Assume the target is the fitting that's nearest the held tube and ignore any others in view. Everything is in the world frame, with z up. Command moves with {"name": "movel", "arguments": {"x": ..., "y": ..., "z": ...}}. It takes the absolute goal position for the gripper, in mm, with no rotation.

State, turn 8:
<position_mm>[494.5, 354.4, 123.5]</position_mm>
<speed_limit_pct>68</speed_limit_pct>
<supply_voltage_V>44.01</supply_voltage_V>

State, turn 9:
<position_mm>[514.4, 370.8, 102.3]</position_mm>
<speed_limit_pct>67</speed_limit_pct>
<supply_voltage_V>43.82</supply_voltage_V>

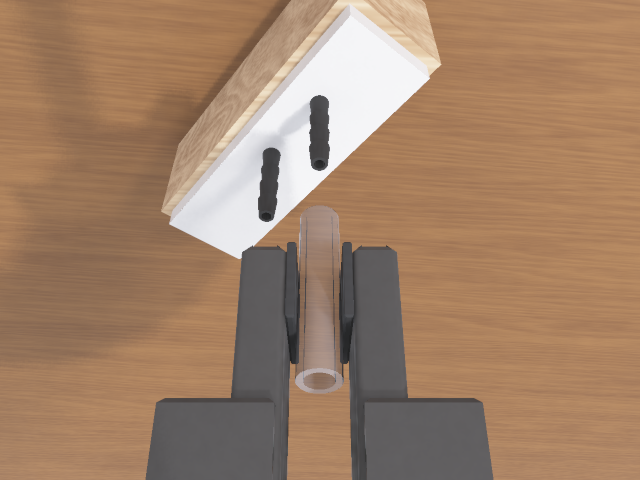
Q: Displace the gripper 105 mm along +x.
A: {"name": "movel", "arguments": {"x": 619.4, "y": 370.8, "z": 102.3}}

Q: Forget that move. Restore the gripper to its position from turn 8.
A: {"name": "movel", "arguments": {"x": 494.5, "y": 354.4, "z": 123.5}}

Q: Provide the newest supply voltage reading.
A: 43.82 V
